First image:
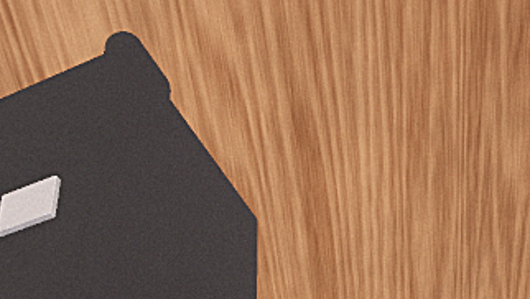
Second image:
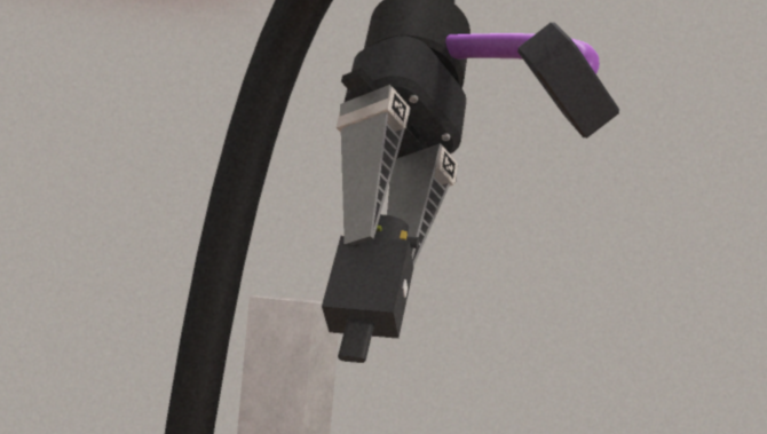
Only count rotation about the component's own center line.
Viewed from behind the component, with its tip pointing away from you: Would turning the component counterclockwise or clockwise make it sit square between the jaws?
Clockwise
